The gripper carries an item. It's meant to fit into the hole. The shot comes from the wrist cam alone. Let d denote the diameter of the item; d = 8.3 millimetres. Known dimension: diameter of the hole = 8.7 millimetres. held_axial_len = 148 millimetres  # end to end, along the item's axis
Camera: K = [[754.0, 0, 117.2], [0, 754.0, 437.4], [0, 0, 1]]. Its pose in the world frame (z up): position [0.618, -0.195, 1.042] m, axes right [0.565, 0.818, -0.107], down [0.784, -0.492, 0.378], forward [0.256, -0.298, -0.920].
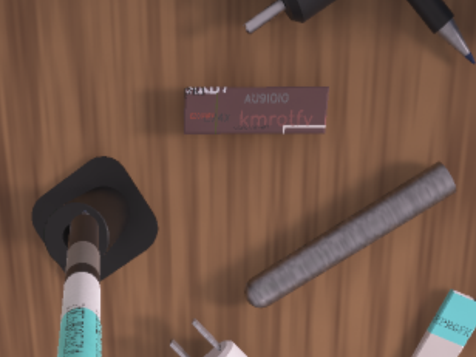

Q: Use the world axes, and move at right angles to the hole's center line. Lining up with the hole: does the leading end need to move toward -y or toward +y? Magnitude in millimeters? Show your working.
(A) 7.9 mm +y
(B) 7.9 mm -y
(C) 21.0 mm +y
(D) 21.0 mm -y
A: Move to the right ≈ -3.9 mm, along [0.57, 0.82, 0.00]
Move toward the bottom of the picture ≈ 8.3 mm, along [0.82, -0.57, 0.00]
y: -3.9 × 0.82 + 8.3 × -0.57 = -7.9 mm
So: B

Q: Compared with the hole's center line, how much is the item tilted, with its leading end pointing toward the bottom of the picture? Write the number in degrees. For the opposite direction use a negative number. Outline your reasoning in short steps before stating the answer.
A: Leading end at (84, 212)
50 mm back along its center line: (82, 265)
If it were straight, that would be at (54, 233)
The difference has a component of 32.2 px toward the bottom of the picture
At about 4.15 px/mm, that's 32.2 / 4.15 = 7.8 mm
Its rear end leans asin(7.8 / 50) = 9° that way, so its leading end points toward the top of the picture
So: -9

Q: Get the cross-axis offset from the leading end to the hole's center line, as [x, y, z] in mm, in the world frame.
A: [4.6, -8.0, 0.0]

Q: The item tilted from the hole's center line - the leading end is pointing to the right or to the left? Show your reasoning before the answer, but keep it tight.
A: Leading end at (84, 212)
50 mm back along its center line: (82, 265)
If it were straight, that would be at (54, 233)
The difference has a component of 26.8 px to the right
At about 4.02 px/mm, that's 26.8 / 4.02 = 6.7 mm
Its rear end leans asin(6.7 / 50) = 8° that way, so its leading end points to the left
So: Left

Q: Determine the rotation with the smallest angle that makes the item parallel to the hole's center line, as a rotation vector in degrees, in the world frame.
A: [1, -12, 0]

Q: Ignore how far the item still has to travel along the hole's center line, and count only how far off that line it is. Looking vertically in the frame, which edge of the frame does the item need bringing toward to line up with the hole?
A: The bottom edge

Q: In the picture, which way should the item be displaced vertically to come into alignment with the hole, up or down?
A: Down

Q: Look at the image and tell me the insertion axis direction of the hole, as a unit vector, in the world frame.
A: [0.00, 0.00, -1.00]
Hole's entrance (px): (76, 237)
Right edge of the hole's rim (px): (89, 237)
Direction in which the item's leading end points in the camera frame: [-0.03, -0.52, 0.85]
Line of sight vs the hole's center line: 12°
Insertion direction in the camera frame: [0.11, -0.38, 0.92]

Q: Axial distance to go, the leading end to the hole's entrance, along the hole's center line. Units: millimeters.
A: Hard to tell from nearly end-on: roughly 0 to 17 mm. A side view would help.
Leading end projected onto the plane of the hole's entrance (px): (88, 210)
